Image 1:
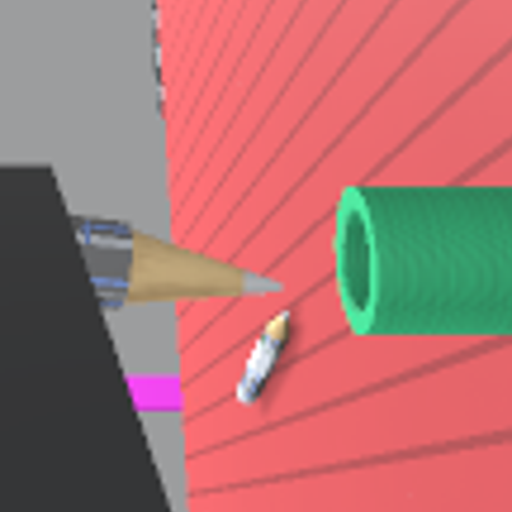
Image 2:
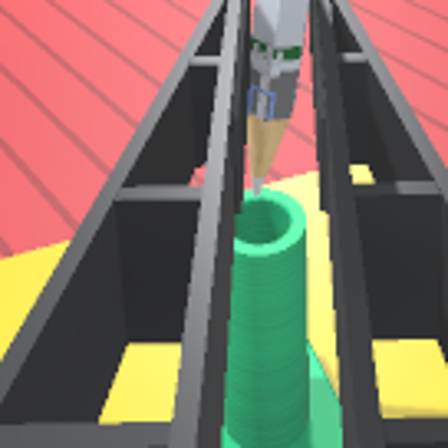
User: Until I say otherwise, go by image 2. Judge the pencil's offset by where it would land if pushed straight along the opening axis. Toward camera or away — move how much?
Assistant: 5.6 mm away from the camera.
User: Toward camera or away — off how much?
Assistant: 5.6 mm toward the camera.
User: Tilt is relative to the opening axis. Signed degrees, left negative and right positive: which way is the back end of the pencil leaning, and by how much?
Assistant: +8°
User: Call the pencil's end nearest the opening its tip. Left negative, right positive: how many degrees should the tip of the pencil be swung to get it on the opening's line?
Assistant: 8°
